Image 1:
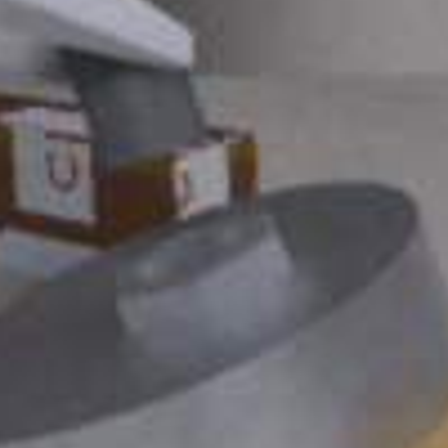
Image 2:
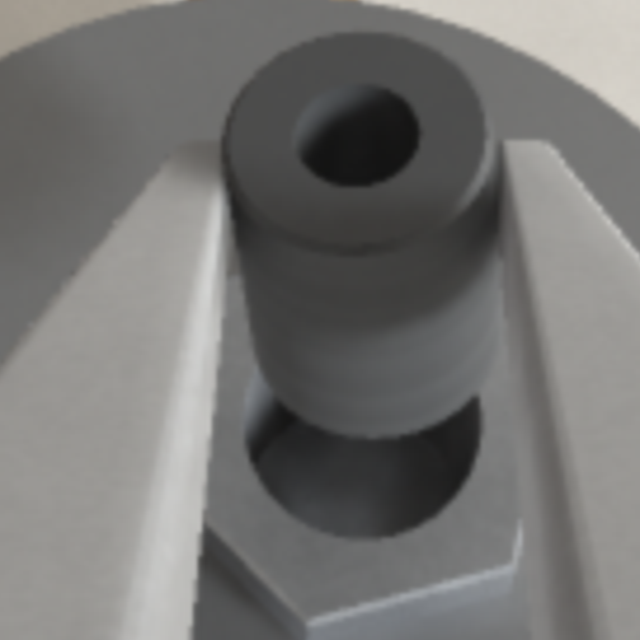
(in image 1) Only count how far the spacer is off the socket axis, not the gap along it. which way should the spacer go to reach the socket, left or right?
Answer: left
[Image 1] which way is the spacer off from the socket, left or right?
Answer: right
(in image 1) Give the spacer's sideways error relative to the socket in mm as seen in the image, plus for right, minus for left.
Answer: +0.8 mm
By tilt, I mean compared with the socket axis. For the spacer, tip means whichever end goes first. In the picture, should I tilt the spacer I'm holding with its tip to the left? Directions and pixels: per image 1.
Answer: No
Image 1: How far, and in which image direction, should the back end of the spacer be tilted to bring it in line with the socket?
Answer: 4.1° to the left
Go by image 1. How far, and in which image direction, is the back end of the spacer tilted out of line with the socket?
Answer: 4.1° to the right
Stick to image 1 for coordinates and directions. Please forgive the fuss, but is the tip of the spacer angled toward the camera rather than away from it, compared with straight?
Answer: Yes
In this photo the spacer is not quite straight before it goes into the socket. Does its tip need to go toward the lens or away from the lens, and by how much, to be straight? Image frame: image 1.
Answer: Away from the lens, 11.3°
